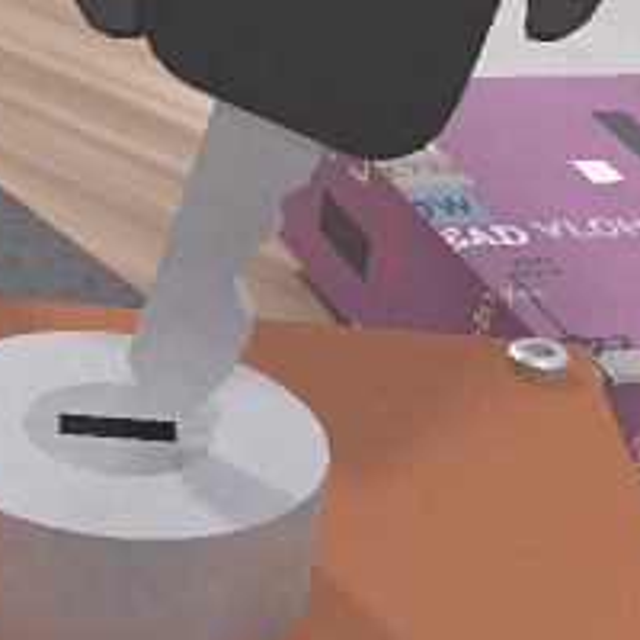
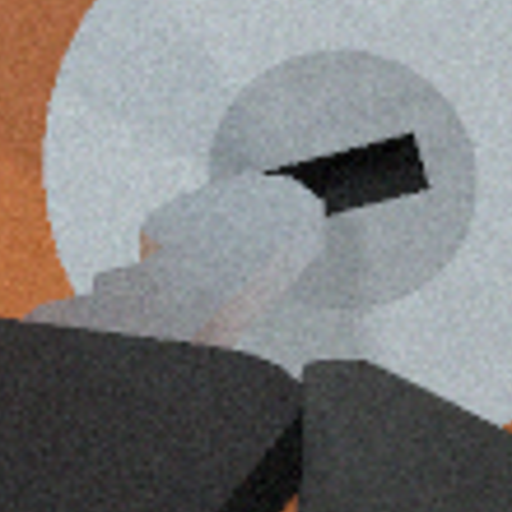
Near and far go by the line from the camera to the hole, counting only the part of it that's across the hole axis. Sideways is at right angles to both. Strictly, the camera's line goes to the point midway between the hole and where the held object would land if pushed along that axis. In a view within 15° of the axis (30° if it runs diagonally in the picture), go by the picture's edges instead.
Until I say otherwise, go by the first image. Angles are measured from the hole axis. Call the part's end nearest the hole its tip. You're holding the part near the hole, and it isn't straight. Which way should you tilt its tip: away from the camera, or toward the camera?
away

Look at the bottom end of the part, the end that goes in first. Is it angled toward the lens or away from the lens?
toward

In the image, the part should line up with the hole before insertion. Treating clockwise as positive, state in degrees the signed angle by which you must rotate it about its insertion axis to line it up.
-18°

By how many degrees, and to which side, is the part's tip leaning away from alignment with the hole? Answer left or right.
12 degrees, left

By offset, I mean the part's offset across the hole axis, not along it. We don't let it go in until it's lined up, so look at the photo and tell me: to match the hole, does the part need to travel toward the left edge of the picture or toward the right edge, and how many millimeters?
Toward the left edge, 3 mm

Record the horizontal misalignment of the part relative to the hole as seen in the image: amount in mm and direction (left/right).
3 mm right

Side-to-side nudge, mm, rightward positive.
-3 mm
